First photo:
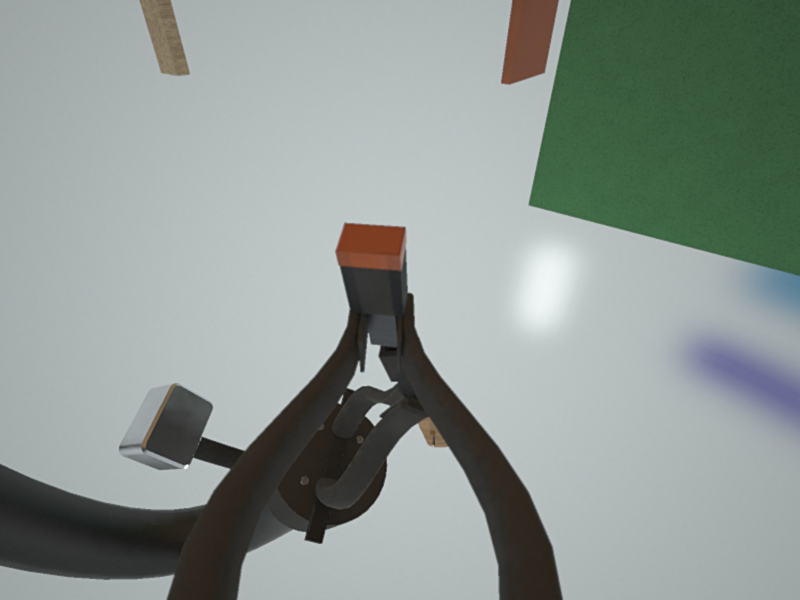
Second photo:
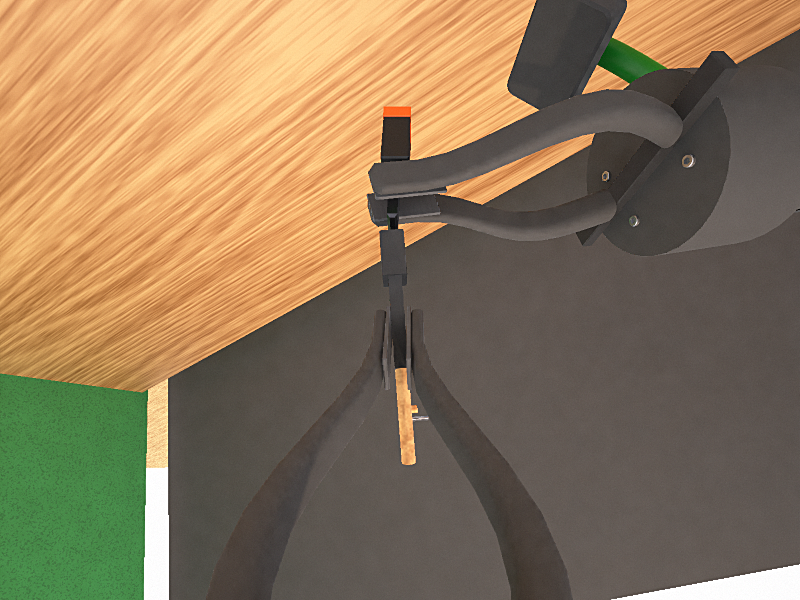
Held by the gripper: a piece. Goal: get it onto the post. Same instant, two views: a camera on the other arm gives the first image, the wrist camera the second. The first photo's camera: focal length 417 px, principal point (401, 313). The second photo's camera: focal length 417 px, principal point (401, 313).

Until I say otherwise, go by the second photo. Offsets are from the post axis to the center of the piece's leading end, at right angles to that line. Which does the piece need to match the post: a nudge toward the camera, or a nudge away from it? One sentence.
It needs a nudge toward the camera.

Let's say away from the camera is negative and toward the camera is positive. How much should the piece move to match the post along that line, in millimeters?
+5 mm

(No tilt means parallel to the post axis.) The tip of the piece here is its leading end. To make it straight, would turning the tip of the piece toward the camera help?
No

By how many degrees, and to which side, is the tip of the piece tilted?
7° to the left

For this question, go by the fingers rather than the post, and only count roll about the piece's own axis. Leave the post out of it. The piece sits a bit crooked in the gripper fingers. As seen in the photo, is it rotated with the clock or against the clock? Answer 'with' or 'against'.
with

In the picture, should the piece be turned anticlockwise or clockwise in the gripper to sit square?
anticlockwise

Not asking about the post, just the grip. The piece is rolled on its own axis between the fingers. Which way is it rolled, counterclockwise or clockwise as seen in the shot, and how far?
Clockwise, 3°
